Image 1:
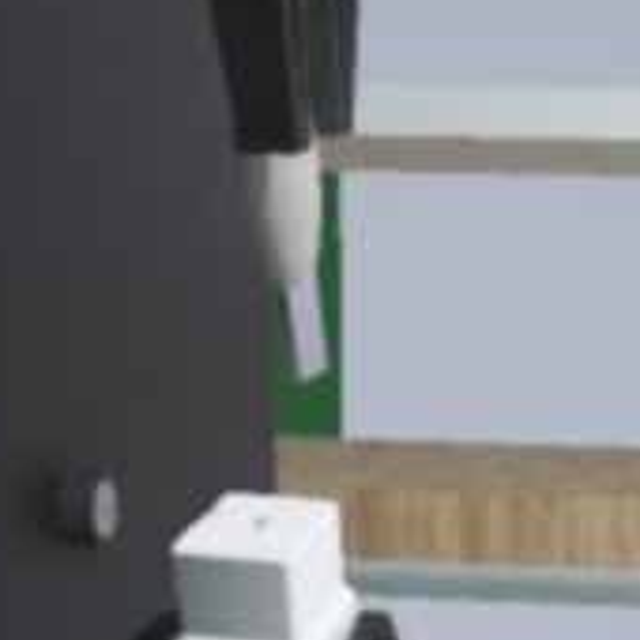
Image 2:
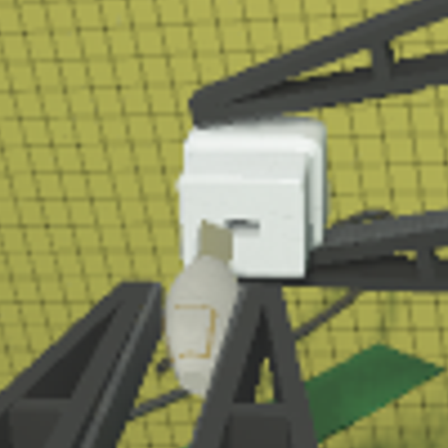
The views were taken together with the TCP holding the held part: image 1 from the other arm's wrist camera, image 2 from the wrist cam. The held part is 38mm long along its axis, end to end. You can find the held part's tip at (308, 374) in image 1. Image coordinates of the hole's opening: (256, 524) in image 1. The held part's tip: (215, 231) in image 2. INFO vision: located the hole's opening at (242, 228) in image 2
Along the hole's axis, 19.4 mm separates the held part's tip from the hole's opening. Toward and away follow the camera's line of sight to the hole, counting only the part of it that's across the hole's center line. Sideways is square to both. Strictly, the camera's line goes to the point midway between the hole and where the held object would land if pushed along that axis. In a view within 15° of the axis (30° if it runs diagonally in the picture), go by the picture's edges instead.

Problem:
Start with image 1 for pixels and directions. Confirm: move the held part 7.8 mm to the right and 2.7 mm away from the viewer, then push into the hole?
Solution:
No. That move goes the wrong way. Tilt the held part's back end 3.8° to the right and 5.1° away from the viewer, pivoting on its tip. Turn it 24.6° anticlockwise, as seen from its back end. Move the held part 7.8 mm to the left and 2.7 mm away from the viewer. Then guide it straight in.
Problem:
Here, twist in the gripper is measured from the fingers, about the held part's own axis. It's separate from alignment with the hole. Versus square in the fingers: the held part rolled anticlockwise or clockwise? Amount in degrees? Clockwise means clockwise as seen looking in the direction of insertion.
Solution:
Hard to tell from this view: somewhere between 42.0° clockwise and 6.0° clockwise. I'd look again from closer, or from another side.
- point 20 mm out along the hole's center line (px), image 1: (239, 365)
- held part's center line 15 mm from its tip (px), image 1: (289, 244)
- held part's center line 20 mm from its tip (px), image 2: (208, 303)
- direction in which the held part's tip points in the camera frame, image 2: [-0.09, -0.45, 0.89]
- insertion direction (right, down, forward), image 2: [0.01, -0.43, 0.90]
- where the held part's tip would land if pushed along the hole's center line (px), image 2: (236, 175)
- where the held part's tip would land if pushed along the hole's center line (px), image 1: (320, 528)
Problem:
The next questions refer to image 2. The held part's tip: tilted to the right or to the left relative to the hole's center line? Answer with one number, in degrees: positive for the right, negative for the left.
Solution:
-6.3
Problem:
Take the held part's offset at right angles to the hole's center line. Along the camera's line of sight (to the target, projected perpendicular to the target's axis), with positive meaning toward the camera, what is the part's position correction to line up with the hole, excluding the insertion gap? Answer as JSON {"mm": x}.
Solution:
{"mm": -7.5}
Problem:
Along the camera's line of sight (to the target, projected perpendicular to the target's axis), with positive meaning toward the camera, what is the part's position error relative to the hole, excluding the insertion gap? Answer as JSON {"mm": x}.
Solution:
{"mm": 7.5}
